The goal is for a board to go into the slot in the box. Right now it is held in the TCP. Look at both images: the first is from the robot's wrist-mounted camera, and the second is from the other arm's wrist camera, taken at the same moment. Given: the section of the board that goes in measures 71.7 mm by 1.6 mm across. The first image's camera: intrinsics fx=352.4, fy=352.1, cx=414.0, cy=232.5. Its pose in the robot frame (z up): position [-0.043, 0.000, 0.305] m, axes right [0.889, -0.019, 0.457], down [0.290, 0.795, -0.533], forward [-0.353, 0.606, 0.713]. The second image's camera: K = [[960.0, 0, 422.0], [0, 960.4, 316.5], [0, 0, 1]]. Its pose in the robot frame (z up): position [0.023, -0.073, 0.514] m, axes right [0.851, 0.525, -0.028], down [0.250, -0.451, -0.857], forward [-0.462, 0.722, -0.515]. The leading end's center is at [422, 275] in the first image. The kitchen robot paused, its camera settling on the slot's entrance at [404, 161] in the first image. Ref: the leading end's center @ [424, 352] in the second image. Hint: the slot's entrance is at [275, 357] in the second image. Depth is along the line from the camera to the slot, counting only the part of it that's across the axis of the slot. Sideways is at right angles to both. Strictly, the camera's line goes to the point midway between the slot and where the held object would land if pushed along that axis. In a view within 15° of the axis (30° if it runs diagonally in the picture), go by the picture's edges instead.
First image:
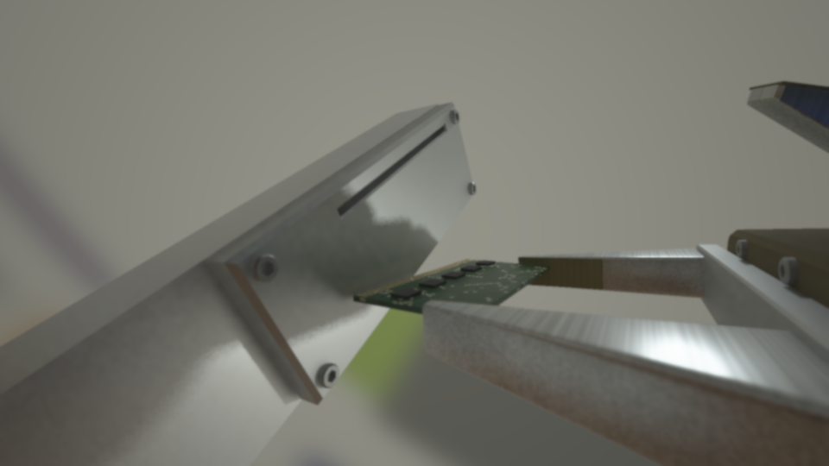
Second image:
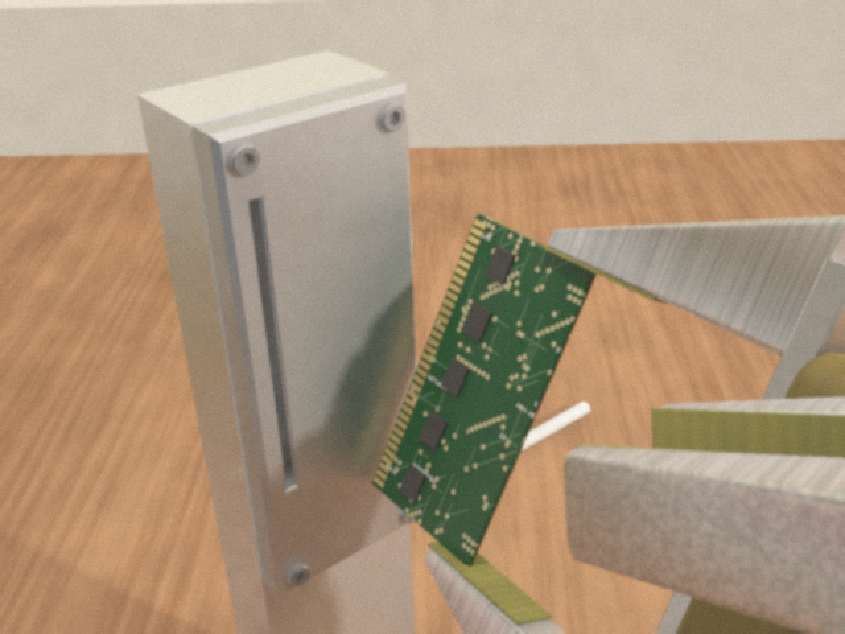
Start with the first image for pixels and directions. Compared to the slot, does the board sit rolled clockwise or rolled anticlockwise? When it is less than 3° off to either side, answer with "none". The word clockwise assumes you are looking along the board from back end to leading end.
clockwise
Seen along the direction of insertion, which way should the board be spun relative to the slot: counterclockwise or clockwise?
It should be spun counterclockwise.
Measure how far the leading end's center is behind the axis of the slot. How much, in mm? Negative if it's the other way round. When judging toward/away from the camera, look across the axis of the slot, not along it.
7
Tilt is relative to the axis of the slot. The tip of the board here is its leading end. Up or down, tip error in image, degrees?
Up 2°
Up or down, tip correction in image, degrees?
Down 2°
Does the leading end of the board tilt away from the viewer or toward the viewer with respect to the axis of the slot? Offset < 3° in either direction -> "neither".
neither
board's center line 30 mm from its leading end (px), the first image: [503, 284]
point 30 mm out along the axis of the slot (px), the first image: [487, 149]
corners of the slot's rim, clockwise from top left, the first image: [340, 208], [444, 125], [445, 131], [343, 215]
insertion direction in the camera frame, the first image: [-0.84, 0.00, 0.54]
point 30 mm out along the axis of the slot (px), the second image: [355, 423]
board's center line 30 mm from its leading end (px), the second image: [511, 412]
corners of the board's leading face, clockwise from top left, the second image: [474, 218], [478, 219], [377, 477], [373, 478]
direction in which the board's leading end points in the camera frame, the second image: [-0.63, -0.41, 0.66]
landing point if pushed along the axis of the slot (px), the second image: [419, 349]
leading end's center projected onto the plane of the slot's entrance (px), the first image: [417, 275]
